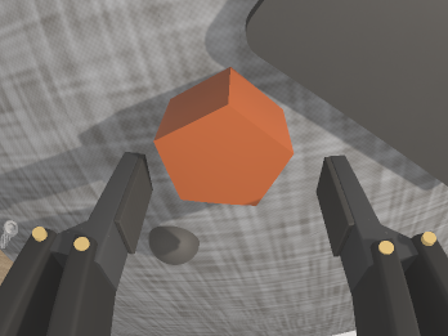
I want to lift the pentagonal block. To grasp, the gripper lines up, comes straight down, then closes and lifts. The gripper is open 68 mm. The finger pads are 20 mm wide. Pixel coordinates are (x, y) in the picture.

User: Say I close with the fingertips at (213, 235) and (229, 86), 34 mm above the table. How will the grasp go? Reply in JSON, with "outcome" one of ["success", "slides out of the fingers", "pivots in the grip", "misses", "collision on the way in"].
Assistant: {"outcome": "misses"}
